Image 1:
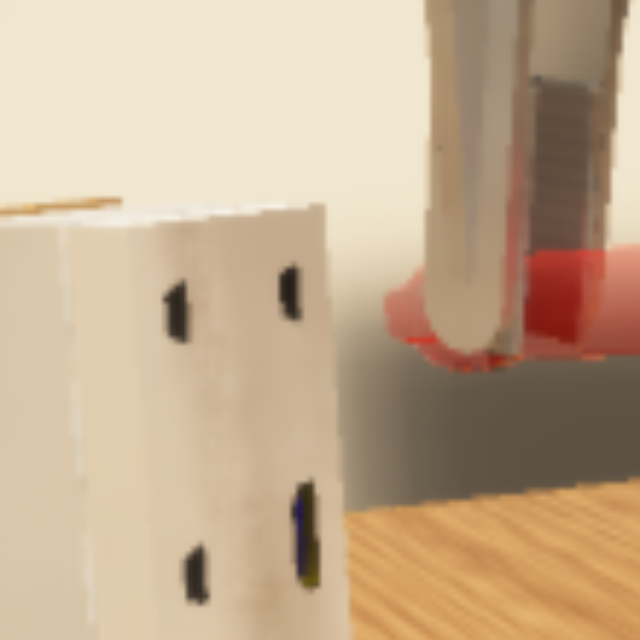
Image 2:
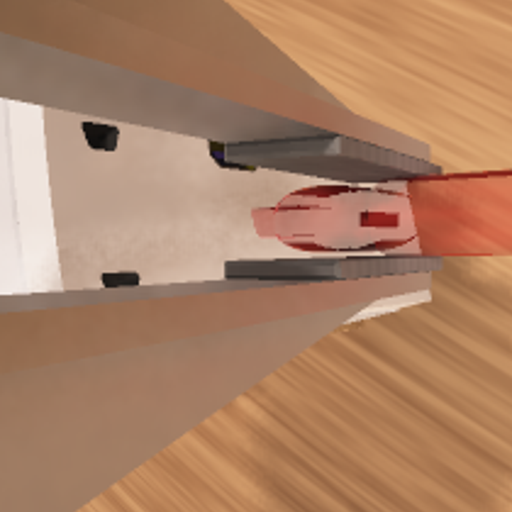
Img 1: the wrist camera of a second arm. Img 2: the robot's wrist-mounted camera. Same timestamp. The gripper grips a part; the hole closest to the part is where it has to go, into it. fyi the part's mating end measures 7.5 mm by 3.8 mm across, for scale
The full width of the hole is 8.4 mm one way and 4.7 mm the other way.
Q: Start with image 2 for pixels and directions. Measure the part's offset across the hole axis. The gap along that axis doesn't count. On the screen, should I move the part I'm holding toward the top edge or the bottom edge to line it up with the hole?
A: bottom
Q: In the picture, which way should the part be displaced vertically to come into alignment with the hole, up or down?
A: Down
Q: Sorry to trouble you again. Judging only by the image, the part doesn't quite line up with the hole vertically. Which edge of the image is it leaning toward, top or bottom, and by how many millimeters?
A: Top, 1.4 mm
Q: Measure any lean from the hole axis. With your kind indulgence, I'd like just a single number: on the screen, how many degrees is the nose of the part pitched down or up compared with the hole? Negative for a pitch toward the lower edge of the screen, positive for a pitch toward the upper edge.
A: +12°
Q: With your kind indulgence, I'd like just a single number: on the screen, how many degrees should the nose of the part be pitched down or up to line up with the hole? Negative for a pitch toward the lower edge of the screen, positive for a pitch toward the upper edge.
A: -12°
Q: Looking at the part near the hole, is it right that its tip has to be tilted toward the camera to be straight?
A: Yes
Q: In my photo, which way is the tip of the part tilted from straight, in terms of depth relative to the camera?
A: Away from the camera
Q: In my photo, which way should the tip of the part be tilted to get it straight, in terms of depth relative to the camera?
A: Toward the camera
